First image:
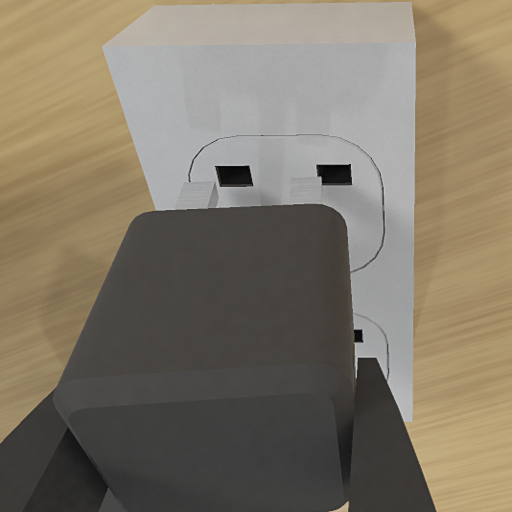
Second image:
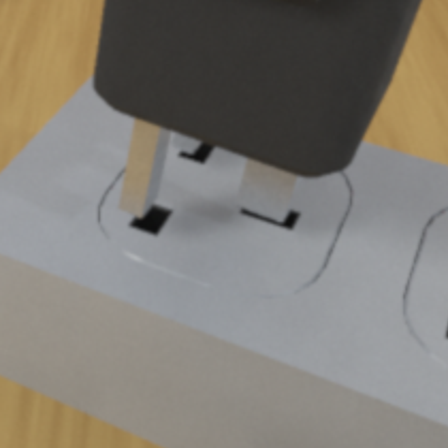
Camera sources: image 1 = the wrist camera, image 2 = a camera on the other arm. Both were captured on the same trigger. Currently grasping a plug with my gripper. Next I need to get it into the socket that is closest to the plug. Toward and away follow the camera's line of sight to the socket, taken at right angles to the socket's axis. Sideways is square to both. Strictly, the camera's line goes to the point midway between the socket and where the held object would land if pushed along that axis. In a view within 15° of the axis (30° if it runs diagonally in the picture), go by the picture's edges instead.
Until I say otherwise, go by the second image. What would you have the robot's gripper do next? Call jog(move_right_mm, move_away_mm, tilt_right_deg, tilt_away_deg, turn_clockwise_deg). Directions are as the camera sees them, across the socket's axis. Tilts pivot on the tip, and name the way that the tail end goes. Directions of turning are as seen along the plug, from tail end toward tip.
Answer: jog(1.8, 5.3, -3, -4, -1)
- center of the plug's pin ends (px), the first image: (261, 222)
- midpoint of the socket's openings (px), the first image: (290, 212)
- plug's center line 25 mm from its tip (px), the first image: (249, 300)
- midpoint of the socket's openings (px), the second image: (227, 199)
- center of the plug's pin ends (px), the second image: (217, 193)
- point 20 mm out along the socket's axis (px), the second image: (246, 100)
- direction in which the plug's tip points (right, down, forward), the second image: [-0.09, 0.79, 0.61]
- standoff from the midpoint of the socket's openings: 5.0 mm
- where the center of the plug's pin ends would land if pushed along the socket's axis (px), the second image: (213, 216)
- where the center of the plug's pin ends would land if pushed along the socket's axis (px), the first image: (265, 210)
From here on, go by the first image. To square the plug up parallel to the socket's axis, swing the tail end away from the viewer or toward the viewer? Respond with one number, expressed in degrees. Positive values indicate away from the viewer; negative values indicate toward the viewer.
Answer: -1
